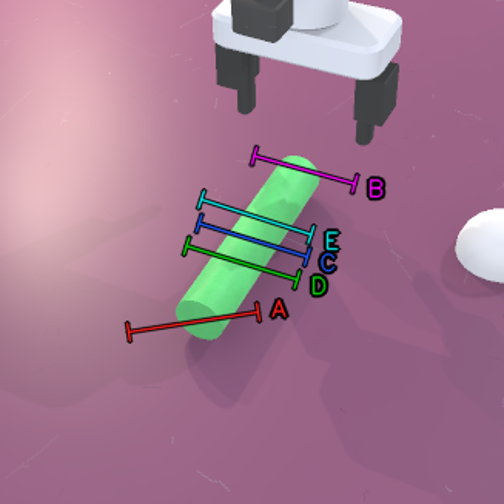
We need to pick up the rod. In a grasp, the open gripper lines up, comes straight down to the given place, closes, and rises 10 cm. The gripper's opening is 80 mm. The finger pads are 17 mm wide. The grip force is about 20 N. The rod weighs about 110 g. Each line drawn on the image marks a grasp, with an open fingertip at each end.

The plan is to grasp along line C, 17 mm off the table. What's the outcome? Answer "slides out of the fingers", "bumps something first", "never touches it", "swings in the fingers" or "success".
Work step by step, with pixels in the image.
Open fingertips: (199, 223) and (307, 256)
Way in: clear.
The fingers overlap it by 15 mm from their tips.
Width at the pads: 30 mm
Once gripped, the pads press on it about 5° from head-on.
Weight: about 110 g
Center of mass: (253, 241), 0 mm horizontally from the middle of where it's gripped
The pads can hold that.
Answer: success
